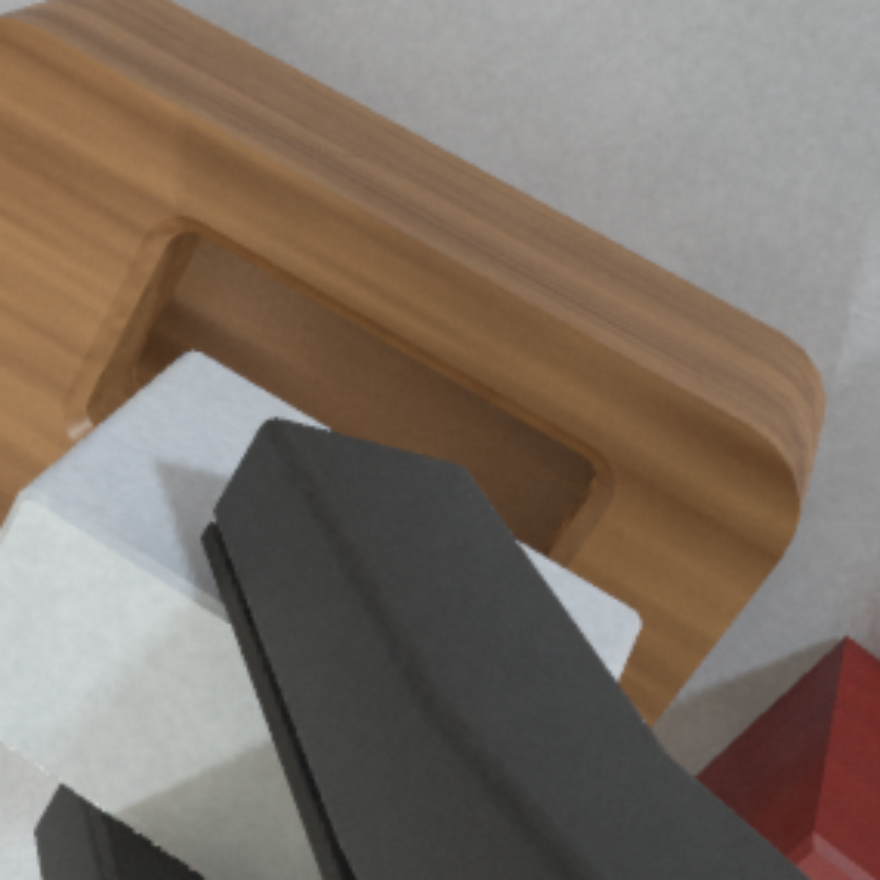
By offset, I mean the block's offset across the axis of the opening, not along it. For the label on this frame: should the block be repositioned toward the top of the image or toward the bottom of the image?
Top
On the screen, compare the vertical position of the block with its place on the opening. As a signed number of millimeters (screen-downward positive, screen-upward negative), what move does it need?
-2.4 mm
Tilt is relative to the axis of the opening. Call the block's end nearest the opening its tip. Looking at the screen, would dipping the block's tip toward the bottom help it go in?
Yes
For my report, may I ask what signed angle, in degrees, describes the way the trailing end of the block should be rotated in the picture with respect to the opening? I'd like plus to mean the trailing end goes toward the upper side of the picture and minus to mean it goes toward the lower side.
+2°
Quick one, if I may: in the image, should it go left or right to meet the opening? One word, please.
left
